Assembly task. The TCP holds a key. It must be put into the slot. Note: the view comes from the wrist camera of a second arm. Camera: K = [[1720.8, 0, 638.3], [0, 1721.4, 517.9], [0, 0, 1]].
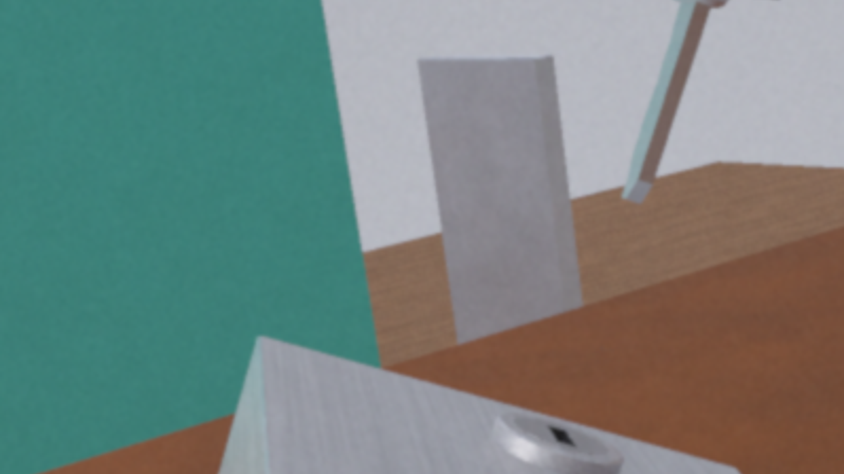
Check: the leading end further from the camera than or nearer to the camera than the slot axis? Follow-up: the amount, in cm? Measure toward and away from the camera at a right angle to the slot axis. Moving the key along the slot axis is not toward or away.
0.1 cm further
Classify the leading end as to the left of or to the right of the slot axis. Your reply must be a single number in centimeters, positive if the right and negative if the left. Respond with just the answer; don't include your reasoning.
-0.1
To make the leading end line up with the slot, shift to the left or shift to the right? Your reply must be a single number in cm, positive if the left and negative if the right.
-0.1
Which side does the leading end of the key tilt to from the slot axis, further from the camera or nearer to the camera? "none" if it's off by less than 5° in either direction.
none
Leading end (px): [631, 200]
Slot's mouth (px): [561, 436]
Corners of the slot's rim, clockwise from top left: [546, 425], [565, 430], [576, 447], [557, 442]
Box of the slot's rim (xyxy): [546, 425, 576, 447]
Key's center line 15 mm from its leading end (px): [666, 93]
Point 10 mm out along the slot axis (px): [583, 370]
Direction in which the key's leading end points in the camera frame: [-0.32, 0.93, 0.20]
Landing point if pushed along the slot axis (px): [554, 432]
